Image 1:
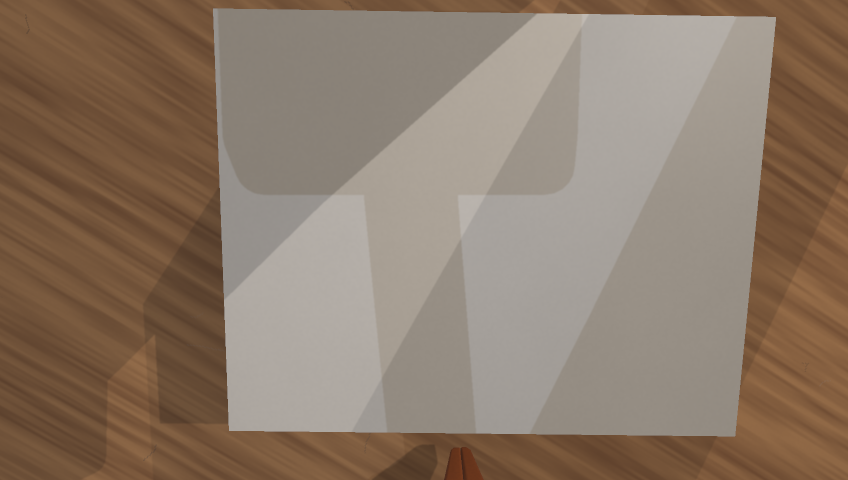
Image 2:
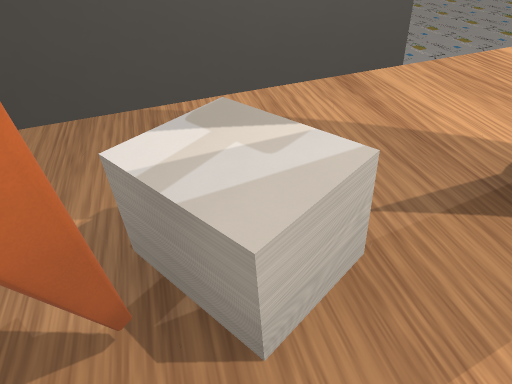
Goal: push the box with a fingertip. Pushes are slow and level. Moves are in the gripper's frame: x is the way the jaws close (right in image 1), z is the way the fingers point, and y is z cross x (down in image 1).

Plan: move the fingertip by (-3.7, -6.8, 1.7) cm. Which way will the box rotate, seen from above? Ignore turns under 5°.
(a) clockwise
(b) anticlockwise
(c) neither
a
